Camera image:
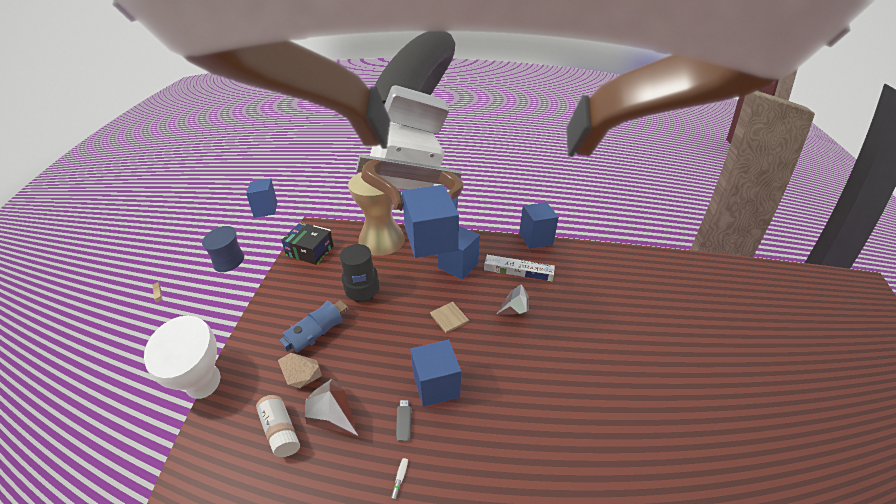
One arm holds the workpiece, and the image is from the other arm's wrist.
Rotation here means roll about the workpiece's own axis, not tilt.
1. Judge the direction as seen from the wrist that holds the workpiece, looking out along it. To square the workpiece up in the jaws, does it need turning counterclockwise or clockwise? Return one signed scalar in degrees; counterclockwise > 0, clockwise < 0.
19
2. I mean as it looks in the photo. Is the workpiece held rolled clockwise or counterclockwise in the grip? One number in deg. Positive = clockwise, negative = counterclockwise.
-19
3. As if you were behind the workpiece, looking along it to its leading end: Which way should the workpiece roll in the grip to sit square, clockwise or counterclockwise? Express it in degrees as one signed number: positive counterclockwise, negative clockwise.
19
